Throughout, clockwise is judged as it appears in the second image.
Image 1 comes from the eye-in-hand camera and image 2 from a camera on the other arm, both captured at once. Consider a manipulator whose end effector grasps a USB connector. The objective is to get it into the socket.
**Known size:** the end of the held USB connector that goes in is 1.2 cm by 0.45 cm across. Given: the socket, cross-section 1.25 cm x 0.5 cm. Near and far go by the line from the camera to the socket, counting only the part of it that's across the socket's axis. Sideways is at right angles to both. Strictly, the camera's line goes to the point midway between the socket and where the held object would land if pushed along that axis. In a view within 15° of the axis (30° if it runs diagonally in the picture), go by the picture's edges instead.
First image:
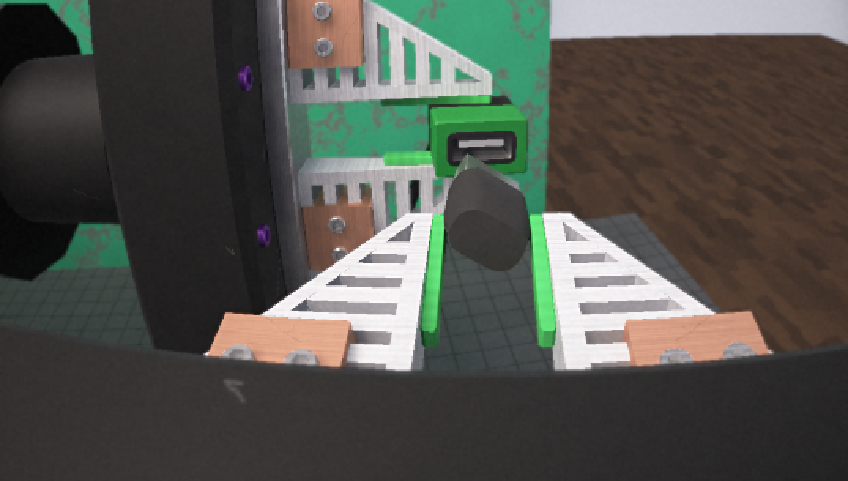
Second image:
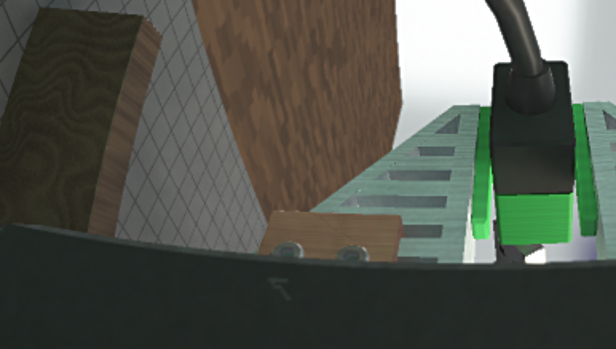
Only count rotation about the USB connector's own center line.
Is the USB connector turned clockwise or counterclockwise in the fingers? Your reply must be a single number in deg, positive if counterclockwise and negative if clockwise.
31
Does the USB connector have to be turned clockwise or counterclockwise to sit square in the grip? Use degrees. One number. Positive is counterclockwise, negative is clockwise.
-31
